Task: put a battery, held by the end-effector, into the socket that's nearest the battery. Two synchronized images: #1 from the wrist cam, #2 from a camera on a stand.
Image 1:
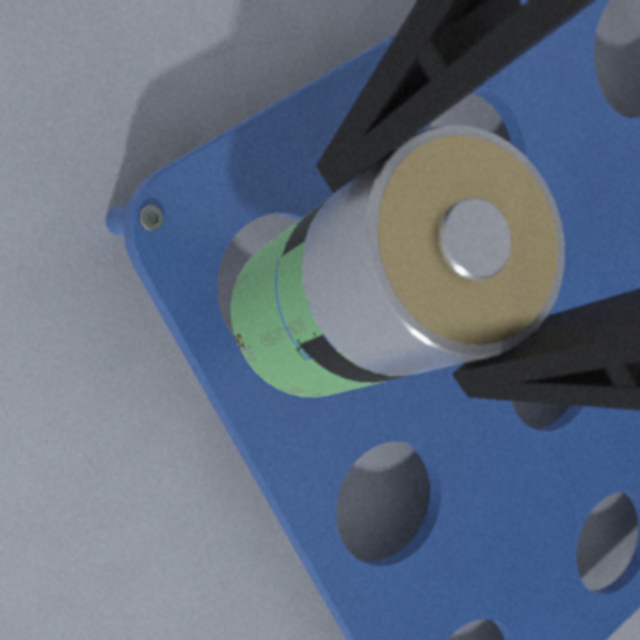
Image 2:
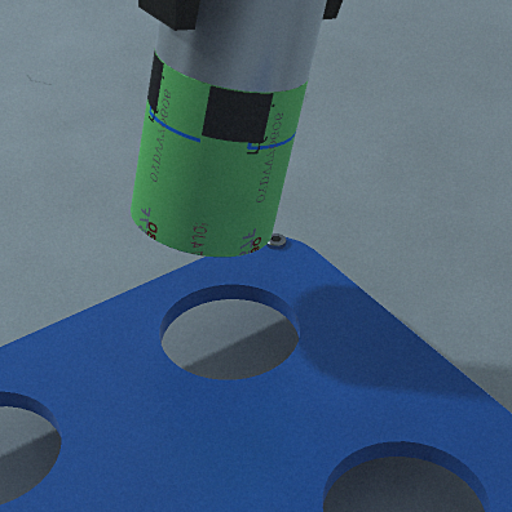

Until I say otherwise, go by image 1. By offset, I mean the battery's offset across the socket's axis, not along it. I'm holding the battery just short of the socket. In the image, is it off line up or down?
down
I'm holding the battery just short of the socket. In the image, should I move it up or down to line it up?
up
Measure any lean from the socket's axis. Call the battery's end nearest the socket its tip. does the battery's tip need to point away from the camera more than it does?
no
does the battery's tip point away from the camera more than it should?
yes
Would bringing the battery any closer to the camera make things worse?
Yes
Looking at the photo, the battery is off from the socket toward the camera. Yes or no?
Yes
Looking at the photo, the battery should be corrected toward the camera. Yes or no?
No
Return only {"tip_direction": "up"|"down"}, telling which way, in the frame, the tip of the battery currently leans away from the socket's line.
{"tip_direction": "down"}
